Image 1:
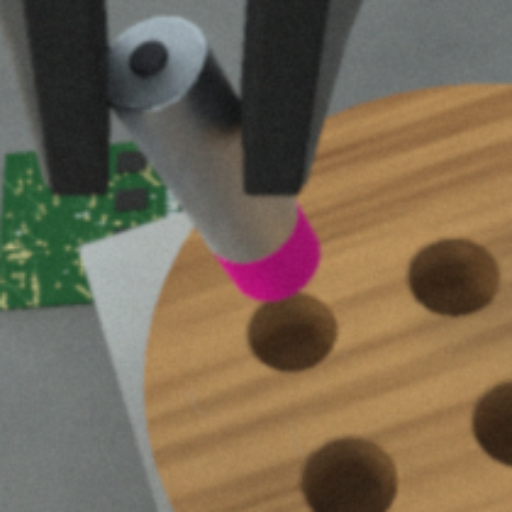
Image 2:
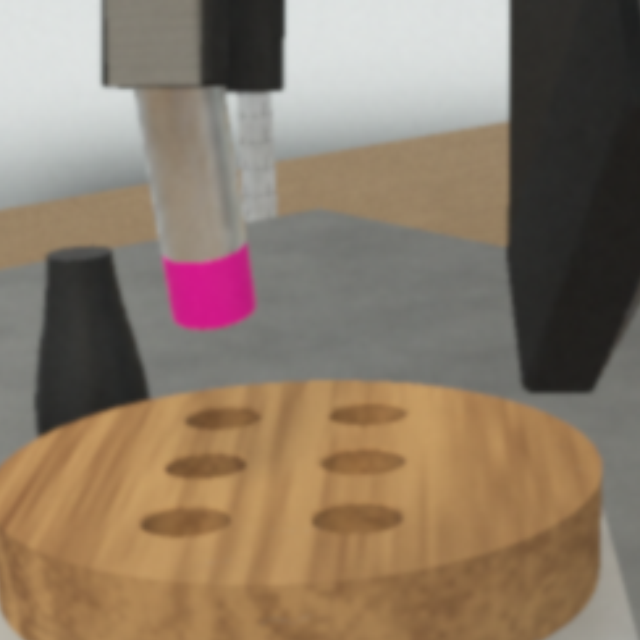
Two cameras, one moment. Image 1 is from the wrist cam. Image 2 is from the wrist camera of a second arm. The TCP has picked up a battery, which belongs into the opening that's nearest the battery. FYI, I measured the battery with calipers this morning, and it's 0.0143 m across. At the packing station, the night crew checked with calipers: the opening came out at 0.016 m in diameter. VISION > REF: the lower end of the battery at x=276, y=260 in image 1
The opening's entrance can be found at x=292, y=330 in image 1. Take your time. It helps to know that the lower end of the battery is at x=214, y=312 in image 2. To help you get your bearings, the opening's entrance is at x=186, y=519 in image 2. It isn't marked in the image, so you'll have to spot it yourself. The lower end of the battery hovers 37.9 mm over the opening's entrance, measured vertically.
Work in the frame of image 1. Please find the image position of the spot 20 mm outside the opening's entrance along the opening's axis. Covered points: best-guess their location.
x=281, y=275

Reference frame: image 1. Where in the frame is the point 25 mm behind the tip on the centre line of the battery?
x=220, y=172

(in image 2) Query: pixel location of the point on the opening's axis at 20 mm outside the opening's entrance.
x=178, y=412

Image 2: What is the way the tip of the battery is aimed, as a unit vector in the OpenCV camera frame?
[0.17, 0.83, 0.53]

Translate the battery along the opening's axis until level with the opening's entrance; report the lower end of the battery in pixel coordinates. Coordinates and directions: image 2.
x=227, y=521

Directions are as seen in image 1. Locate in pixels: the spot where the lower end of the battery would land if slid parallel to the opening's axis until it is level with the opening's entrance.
x=298, y=369

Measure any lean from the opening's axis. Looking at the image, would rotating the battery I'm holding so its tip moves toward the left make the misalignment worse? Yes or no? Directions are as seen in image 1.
No

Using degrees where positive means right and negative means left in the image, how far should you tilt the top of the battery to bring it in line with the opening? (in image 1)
12°

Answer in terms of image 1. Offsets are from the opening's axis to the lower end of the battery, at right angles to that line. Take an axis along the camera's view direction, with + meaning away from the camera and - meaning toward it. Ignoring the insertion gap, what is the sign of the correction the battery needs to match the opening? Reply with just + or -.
+

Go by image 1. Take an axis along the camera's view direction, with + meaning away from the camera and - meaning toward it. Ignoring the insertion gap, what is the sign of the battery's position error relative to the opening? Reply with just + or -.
-

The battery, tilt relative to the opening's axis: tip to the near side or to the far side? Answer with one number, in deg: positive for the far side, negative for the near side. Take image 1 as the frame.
-2

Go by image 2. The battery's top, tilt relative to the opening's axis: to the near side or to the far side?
near side

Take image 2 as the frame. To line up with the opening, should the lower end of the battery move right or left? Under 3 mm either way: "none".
left

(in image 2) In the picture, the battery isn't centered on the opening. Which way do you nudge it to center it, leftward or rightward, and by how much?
Leftward, 7.4 mm
